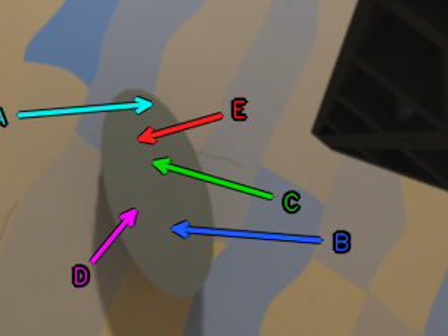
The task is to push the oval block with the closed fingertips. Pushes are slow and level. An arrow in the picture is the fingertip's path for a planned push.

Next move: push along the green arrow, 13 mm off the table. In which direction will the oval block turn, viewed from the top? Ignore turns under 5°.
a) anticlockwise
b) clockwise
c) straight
a
